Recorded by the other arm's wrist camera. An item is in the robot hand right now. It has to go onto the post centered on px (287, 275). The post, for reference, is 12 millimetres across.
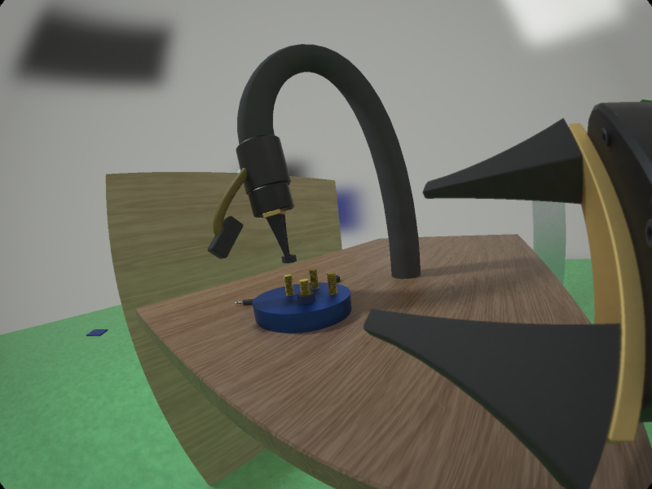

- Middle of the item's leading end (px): (289, 262)
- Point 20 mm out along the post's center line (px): (285, 260)
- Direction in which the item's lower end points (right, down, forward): [0.10, 0.99, 0.10]
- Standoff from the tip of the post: 11 mm
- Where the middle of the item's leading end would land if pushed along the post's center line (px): (290, 268)
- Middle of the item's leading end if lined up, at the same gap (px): (286, 267)
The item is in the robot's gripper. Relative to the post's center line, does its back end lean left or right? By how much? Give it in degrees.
0 deg
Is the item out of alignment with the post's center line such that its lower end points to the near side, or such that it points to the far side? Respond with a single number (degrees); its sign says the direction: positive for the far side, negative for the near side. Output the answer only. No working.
0
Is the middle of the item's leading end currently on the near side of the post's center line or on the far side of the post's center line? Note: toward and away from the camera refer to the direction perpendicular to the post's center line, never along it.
Far side
